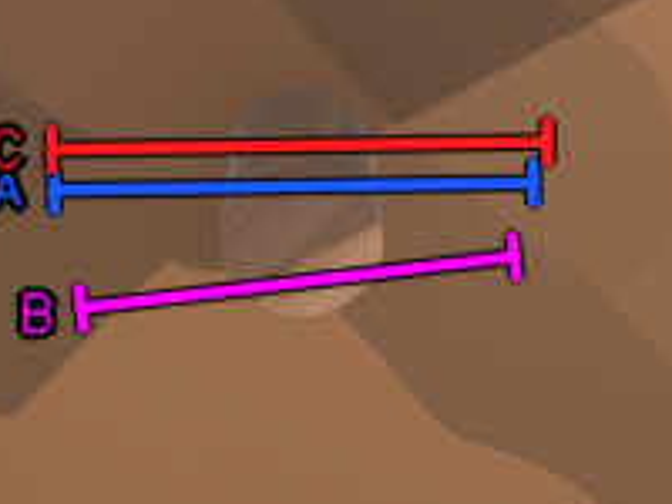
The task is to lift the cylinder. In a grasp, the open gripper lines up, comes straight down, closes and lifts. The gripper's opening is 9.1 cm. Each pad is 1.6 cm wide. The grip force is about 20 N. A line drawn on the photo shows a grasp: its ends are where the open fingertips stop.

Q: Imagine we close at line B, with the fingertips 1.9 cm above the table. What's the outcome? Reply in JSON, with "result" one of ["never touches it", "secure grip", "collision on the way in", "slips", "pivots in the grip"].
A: {"result": "slips"}
